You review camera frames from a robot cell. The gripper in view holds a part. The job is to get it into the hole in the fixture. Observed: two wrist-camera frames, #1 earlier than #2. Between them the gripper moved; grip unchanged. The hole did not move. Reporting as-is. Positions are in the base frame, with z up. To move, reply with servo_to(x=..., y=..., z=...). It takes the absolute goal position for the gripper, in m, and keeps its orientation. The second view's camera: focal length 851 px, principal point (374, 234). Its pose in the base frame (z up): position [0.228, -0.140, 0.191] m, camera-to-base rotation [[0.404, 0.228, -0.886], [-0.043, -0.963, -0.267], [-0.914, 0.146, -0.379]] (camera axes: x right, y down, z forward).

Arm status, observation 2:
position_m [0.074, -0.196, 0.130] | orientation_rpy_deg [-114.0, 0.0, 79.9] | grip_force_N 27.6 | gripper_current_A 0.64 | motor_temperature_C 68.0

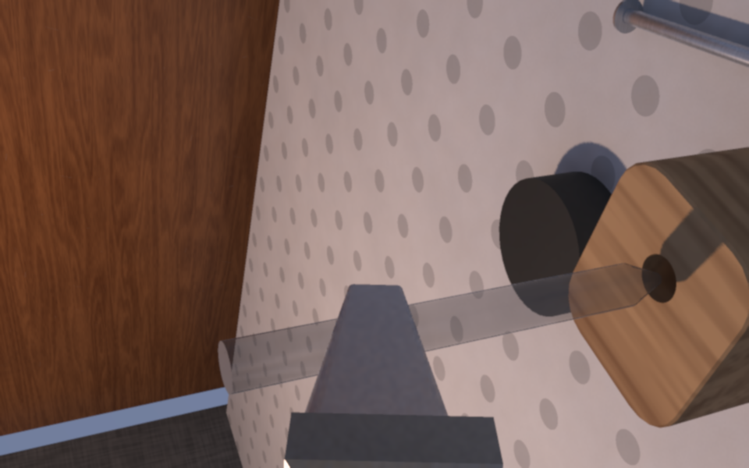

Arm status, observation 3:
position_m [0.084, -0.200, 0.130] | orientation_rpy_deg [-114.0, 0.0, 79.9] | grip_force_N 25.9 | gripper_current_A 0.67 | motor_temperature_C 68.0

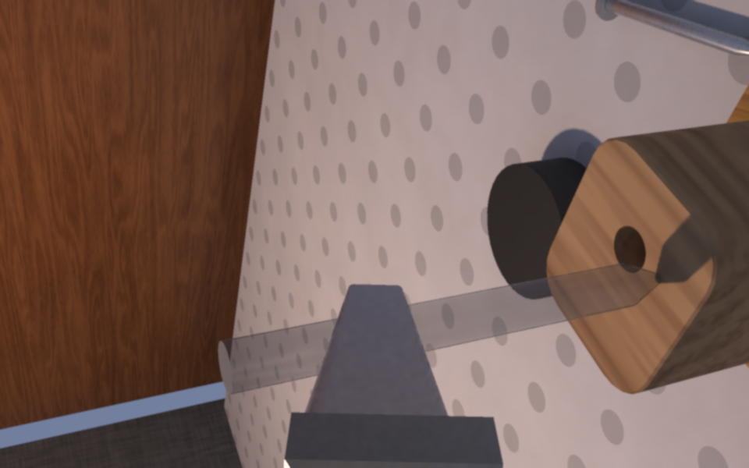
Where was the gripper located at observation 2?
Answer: [0.074, -0.196, 0.130]
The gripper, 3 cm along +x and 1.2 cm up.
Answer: servo_to(x=0.114, y=-0.200, z=0.142)
